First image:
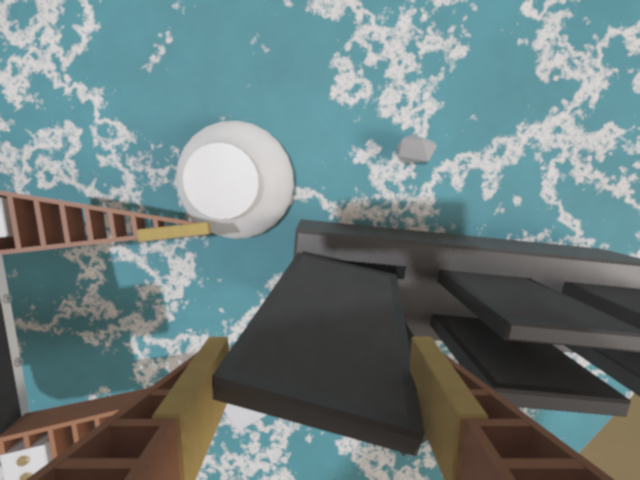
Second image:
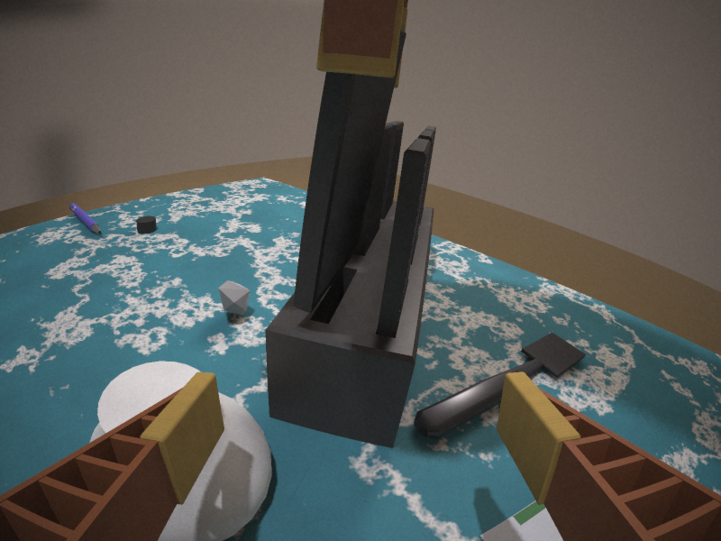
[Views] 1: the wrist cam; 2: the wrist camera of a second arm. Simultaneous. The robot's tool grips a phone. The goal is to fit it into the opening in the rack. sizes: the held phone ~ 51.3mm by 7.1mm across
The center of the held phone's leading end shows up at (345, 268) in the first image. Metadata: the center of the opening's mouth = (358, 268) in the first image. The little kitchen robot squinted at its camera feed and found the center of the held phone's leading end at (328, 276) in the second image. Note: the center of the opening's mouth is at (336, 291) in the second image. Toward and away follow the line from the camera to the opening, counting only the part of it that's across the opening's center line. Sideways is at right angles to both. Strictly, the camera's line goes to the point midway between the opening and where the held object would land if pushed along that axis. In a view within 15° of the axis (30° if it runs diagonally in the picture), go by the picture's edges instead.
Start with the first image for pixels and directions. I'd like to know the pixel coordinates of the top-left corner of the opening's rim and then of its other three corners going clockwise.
(312, 257), (406, 266), (404, 279), (311, 270)

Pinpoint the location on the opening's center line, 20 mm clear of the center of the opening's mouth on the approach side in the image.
(363, 279)

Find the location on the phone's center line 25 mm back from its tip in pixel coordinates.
(340, 288)

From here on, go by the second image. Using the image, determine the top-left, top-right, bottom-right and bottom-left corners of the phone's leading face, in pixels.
(344, 247), (354, 250), (308, 312), (296, 308)

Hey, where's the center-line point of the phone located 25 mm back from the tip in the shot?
(338, 223)

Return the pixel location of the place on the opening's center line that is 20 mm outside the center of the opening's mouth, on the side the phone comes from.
(340, 250)

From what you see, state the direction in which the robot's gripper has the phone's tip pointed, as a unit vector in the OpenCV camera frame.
[-0.19, 0.80, 0.57]

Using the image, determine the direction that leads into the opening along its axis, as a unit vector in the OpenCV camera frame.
[-0.11, 0.90, 0.43]

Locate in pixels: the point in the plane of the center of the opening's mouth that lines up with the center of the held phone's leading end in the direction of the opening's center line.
(326, 299)

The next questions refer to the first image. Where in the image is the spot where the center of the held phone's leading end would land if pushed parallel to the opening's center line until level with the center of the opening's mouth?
(343, 263)

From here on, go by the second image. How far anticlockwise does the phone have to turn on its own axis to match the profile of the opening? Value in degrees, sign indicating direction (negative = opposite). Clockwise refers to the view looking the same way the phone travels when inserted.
6

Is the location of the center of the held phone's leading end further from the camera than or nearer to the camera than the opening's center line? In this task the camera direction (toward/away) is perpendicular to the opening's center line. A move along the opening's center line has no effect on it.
nearer

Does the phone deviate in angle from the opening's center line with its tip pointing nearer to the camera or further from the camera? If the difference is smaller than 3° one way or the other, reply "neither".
further

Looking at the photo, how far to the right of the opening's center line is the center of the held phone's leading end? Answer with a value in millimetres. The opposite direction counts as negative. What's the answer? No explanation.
-3.9

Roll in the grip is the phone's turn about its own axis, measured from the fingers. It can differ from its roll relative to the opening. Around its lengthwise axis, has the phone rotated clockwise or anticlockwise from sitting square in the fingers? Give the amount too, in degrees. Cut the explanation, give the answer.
11° clockwise

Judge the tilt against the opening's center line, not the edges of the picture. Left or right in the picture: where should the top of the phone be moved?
Left

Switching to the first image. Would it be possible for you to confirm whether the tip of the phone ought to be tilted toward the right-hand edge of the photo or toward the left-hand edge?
It ought to be tilted toward the left-hand edge.

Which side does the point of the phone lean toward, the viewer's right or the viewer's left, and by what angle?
The viewer's right, 10°
